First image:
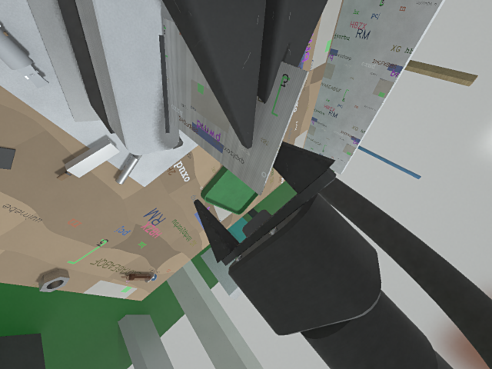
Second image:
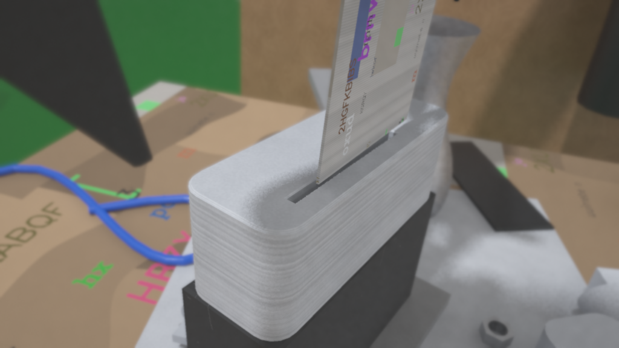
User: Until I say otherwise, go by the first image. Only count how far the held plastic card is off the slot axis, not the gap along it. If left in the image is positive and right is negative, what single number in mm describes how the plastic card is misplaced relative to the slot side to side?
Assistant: -3.3 mm

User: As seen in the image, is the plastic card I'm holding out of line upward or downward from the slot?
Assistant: upward

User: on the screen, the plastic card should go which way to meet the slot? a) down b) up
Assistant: a

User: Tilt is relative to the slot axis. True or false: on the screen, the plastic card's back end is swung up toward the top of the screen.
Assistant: False

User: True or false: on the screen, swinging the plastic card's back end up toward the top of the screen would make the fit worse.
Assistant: False

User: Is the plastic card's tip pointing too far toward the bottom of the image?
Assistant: No

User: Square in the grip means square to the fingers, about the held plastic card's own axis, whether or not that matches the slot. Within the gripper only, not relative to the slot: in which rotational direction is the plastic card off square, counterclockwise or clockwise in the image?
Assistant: Clockwise

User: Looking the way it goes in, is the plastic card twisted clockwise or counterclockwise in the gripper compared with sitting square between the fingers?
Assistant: It's twisted clockwise in the gripper.

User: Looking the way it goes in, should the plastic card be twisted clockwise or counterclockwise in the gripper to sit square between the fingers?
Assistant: It should be twisted counterclockwise in the gripper.

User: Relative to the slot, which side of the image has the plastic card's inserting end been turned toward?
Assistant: Left

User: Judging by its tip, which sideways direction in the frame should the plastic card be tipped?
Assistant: Right

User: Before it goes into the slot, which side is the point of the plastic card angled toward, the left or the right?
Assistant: It's angled toward the left.
